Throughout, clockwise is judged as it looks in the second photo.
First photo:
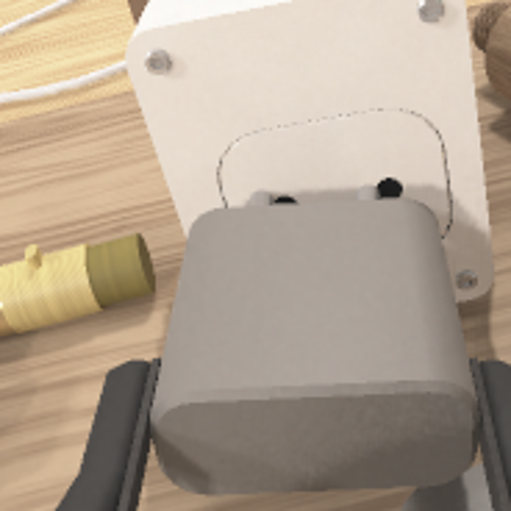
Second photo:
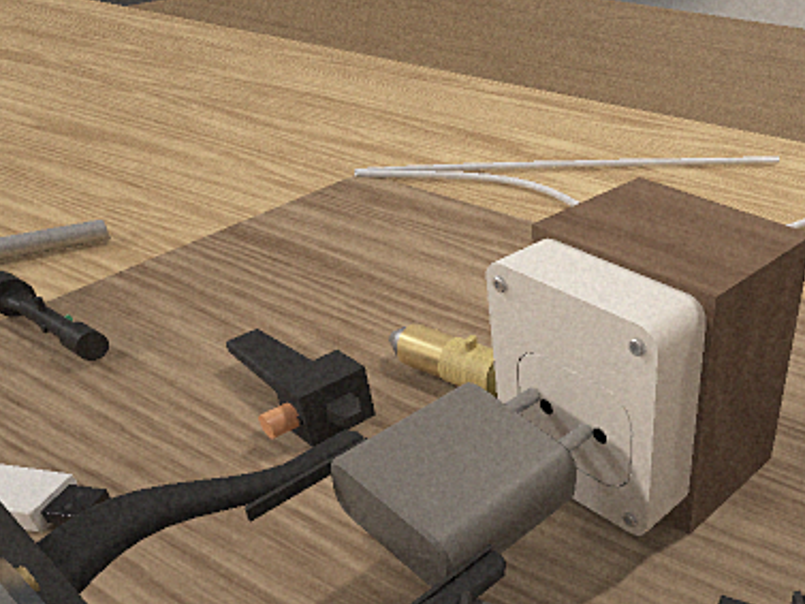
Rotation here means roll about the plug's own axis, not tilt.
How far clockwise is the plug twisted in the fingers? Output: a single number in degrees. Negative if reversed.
-3
